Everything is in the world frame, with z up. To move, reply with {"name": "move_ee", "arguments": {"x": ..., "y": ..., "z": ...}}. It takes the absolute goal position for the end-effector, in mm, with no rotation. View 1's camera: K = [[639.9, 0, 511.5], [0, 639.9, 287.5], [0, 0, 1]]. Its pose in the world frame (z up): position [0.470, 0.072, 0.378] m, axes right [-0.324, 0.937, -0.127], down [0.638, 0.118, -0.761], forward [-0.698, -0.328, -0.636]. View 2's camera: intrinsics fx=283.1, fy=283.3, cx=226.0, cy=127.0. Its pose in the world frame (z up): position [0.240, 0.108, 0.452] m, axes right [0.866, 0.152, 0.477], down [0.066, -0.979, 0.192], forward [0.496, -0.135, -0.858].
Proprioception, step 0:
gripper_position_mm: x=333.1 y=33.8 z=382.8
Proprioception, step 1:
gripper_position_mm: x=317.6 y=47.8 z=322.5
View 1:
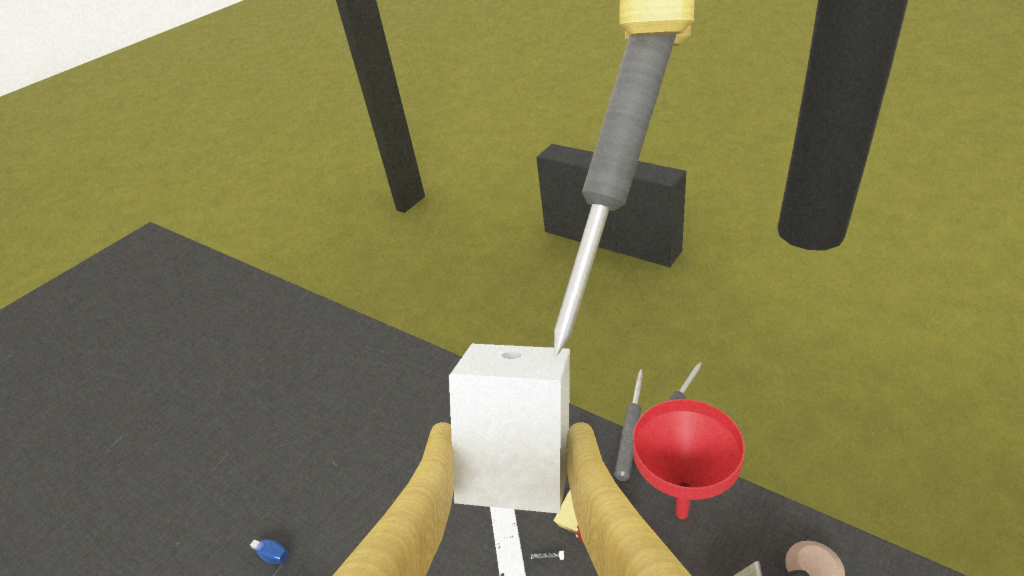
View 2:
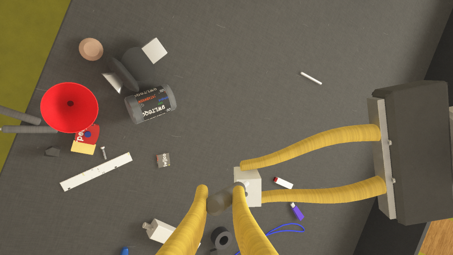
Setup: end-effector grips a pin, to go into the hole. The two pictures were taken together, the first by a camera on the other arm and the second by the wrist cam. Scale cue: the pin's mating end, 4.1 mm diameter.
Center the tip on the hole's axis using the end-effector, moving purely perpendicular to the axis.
{"name": "move_ee", "arguments": {"x": 317.3, "y": 36.9, "z": 321.9}}
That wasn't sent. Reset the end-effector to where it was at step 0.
{"name": "move_ee", "arguments": {"x": 333.1, "y": 33.8, "z": 382.8}}
